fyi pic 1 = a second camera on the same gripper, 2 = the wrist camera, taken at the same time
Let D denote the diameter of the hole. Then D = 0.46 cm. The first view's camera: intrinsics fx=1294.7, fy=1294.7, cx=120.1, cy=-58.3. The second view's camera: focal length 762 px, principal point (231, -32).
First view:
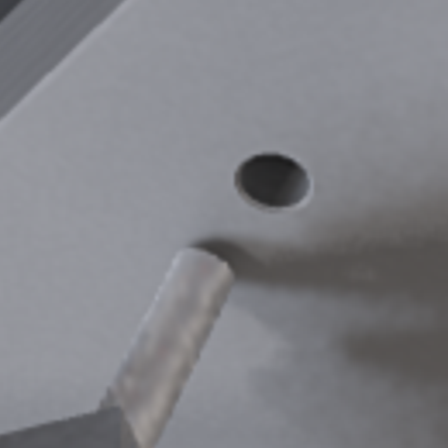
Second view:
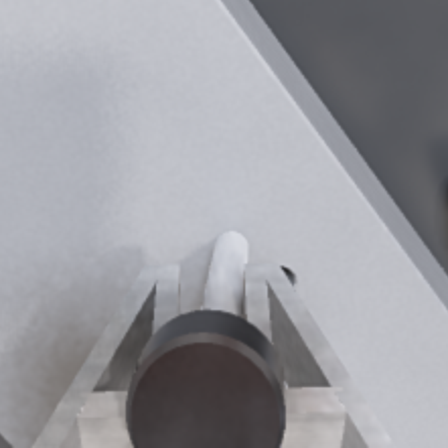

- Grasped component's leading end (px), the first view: (207, 266)
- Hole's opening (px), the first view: (273, 183)
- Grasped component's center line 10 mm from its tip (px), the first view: (143, 392)
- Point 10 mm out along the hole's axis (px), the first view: (253, 298)
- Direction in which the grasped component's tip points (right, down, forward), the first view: [0.44, -0.64, 0.63]
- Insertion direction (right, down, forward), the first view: [0.22, -0.51, 0.83]
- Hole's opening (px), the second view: (277, 282)
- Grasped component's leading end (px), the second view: (231, 247)
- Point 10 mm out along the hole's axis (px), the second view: (289, 340)
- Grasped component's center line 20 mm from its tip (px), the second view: (220, 317)
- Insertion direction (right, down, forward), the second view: [-0.07, -0.27, 0.96]
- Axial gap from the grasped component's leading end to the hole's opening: 0.7 mm
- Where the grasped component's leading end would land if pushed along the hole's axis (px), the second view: (231, 244)
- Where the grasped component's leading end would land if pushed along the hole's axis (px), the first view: (209, 258)
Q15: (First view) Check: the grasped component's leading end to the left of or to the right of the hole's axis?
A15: Left
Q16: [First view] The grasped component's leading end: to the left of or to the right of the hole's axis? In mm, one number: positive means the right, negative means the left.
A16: -3.2
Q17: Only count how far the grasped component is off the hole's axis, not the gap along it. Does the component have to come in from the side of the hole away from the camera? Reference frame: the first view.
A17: Yes
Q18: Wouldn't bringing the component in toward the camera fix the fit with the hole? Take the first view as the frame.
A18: Yes
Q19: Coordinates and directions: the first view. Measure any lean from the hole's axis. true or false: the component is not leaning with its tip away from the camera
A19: true
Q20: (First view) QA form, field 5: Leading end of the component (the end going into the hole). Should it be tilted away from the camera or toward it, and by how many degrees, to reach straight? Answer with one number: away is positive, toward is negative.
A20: 14°
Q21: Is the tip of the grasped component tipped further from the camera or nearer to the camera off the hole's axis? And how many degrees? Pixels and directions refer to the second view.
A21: 18° further
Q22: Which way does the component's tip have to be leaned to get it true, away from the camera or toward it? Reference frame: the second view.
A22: Toward
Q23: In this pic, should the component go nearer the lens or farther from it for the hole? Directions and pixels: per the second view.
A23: Farther
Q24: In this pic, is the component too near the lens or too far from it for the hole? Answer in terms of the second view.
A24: Too near
